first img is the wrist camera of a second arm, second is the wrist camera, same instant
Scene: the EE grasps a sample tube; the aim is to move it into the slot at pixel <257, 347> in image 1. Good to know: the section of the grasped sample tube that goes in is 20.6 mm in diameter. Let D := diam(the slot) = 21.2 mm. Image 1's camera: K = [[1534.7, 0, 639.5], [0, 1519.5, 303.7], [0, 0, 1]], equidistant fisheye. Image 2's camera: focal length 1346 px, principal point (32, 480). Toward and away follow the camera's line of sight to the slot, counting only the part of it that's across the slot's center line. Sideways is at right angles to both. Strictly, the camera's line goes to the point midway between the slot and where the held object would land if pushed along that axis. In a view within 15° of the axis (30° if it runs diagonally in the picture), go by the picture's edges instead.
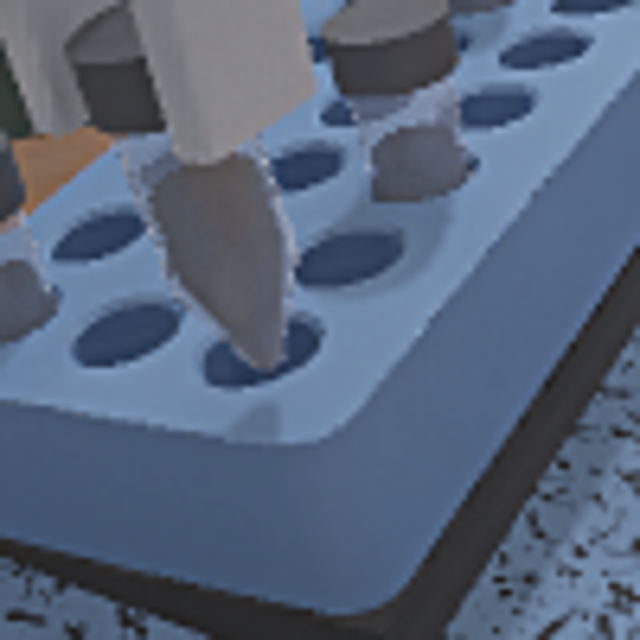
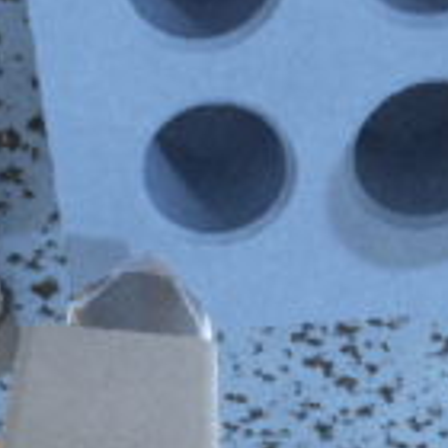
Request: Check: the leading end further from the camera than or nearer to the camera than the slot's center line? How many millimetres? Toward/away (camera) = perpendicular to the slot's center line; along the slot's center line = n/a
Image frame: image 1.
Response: 15.1 mm nearer
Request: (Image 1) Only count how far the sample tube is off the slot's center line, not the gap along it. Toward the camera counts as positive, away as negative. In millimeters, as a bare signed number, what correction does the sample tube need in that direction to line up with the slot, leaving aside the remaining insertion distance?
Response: -15.1
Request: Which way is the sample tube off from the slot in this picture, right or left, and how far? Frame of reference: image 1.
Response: Right, 1.0 mm
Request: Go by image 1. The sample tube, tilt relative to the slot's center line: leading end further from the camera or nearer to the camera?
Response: further
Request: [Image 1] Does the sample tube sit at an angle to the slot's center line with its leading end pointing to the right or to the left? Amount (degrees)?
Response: 2° right
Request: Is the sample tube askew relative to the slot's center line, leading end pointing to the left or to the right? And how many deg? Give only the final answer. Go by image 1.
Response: 2° right
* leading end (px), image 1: (268, 361)
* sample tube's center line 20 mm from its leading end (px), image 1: (230, 261)
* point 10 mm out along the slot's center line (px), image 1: (241, 298)
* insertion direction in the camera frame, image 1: [0.13, 0.83, 0.54]
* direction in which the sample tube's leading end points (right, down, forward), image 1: [0.15, 0.80, 0.58]
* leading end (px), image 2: (148, 265)
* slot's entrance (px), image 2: (214, 175)
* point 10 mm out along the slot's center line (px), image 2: (214, 209)
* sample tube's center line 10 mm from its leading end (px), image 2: (142, 301)
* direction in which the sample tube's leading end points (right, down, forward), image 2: [0.15, -0.65, 0.75]
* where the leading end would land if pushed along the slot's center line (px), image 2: (149, 245)
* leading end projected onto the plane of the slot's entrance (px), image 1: (277, 389)
